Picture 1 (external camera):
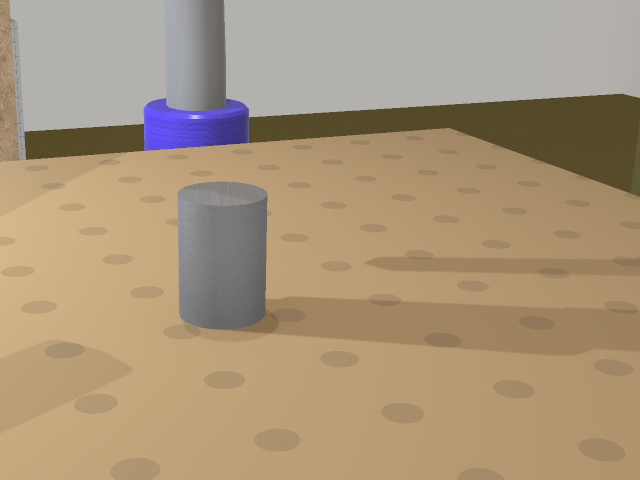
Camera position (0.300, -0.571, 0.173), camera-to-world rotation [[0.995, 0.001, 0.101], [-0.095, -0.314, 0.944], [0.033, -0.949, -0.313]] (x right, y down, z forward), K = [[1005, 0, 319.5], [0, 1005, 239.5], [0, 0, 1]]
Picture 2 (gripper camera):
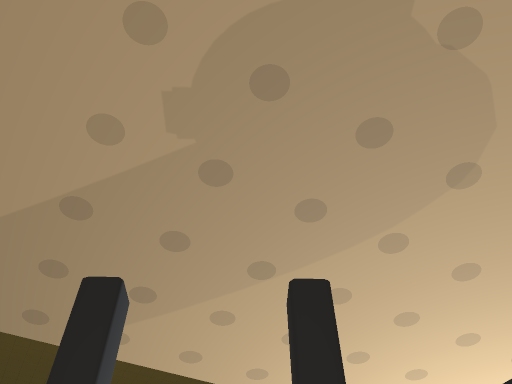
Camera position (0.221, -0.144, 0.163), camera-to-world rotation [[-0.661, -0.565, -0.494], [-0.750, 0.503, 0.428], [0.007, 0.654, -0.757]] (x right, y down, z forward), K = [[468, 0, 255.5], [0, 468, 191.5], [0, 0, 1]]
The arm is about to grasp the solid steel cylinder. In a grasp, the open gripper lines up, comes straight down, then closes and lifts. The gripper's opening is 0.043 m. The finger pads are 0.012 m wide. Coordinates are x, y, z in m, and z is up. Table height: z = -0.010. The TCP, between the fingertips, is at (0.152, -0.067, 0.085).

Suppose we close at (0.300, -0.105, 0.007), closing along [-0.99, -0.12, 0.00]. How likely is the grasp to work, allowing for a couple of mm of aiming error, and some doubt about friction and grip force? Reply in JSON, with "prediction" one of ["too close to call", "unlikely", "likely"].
{"prediction": "unlikely"}

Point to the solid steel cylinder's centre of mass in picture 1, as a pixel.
(222, 254)
